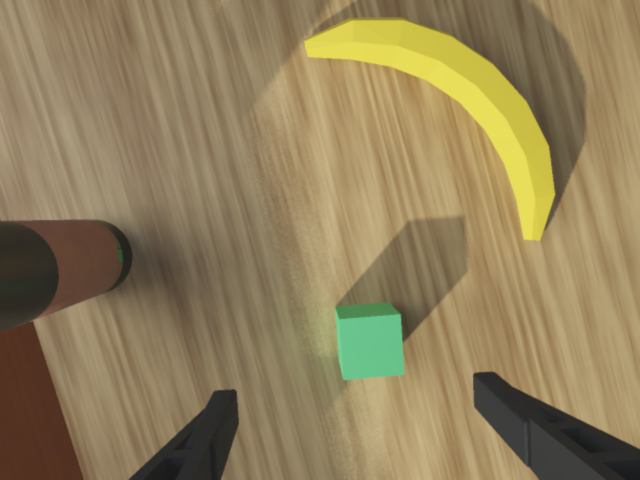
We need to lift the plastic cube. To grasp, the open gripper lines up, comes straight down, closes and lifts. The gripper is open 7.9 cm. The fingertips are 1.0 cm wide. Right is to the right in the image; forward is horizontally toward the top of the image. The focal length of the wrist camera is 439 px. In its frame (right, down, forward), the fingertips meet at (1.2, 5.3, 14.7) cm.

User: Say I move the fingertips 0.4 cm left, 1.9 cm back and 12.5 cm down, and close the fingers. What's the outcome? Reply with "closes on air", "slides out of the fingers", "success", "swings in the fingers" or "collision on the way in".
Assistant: collision on the way in

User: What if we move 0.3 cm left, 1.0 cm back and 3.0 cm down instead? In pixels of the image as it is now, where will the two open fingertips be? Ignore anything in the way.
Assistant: (242, 398) and (437, 384)

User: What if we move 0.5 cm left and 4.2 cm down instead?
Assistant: (240, 364) and (423, 352)

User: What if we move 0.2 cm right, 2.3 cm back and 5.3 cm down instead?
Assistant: (260, 405) and (432, 393)
